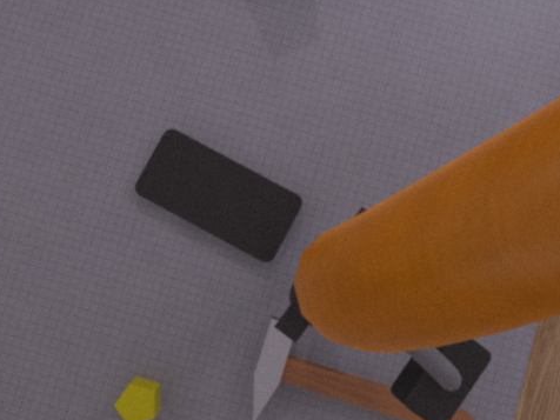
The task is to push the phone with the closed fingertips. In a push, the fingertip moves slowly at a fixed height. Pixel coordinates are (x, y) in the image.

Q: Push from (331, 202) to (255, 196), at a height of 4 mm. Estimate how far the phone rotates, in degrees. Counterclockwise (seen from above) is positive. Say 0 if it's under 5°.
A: 0
